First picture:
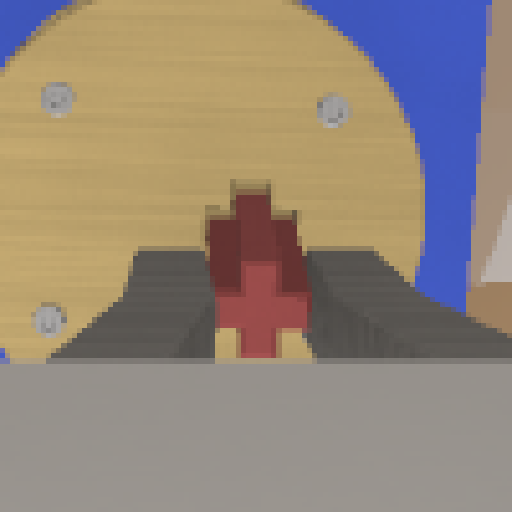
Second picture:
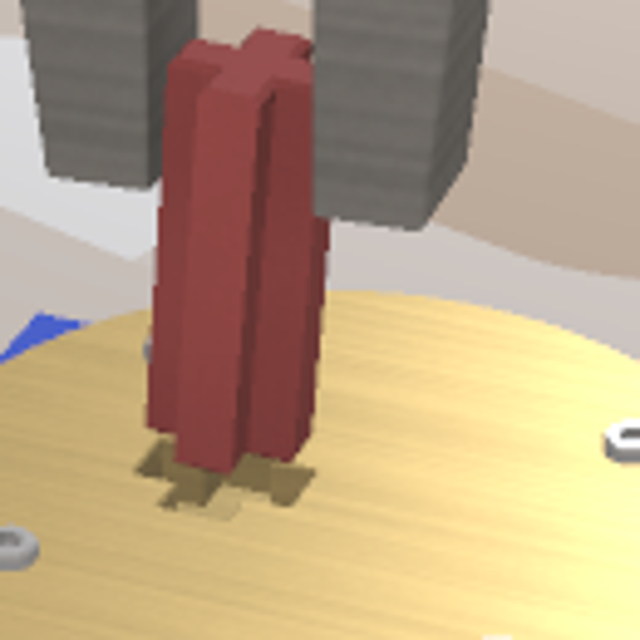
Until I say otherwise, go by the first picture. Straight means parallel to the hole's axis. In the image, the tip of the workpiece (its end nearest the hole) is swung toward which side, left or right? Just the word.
right
